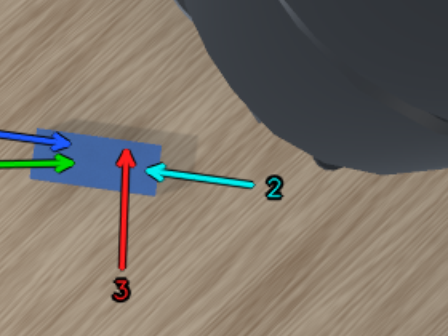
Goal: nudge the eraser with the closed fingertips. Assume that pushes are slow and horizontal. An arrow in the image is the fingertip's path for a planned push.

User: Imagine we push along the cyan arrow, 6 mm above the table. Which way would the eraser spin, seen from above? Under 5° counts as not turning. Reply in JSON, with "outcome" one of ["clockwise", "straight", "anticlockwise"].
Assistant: {"outcome": "straight"}
